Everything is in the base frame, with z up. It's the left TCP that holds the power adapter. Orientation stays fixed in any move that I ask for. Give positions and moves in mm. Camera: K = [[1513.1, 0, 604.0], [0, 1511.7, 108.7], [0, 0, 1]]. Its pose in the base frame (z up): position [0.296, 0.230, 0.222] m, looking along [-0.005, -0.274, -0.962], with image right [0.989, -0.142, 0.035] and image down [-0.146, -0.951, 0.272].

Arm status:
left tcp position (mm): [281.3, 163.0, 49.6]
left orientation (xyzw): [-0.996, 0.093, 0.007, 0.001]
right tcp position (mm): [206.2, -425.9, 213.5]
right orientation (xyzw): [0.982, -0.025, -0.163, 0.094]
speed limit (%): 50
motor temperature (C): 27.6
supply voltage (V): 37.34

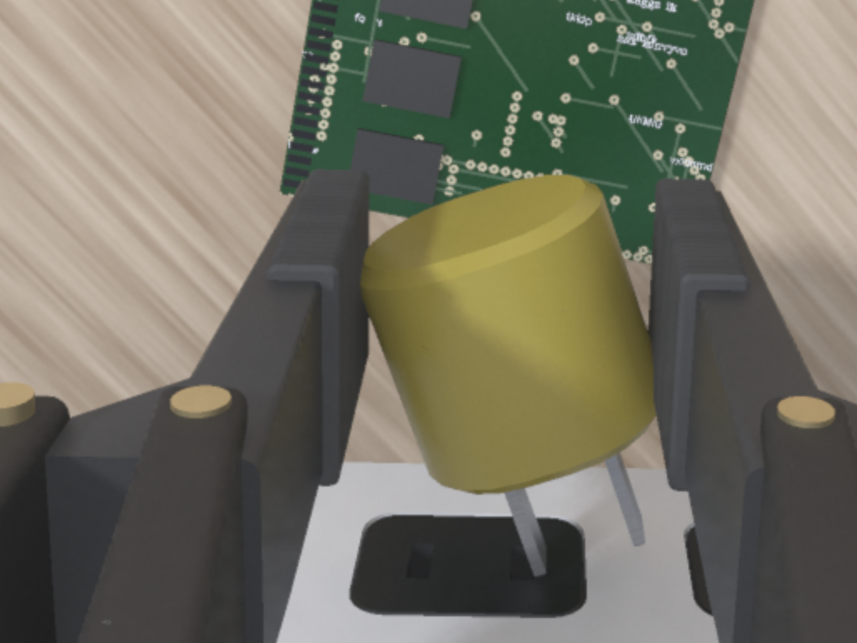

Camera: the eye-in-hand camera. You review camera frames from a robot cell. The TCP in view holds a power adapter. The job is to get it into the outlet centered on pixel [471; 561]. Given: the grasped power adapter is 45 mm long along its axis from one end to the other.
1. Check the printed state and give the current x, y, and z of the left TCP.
[281.3, 163.0, 49.6]
